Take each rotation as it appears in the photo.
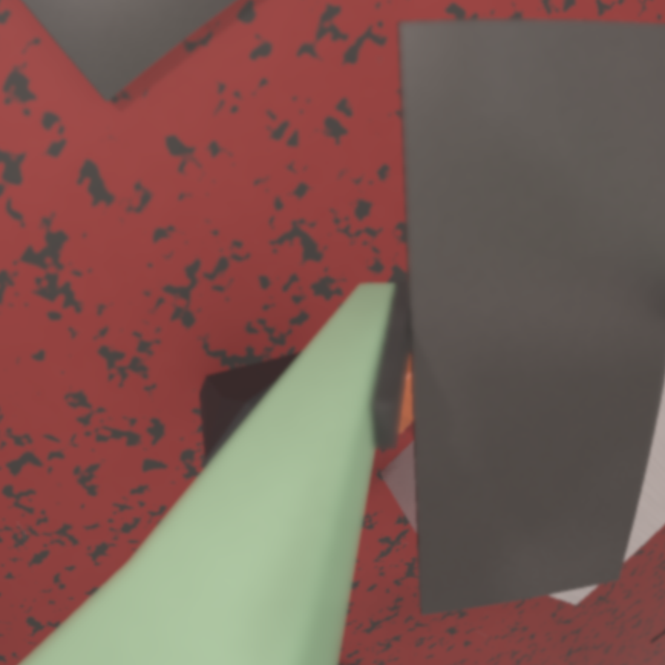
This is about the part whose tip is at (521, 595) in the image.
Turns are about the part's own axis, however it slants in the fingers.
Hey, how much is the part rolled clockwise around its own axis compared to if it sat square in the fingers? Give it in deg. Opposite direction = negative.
-12
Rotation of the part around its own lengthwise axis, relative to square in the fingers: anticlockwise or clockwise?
anticlockwise
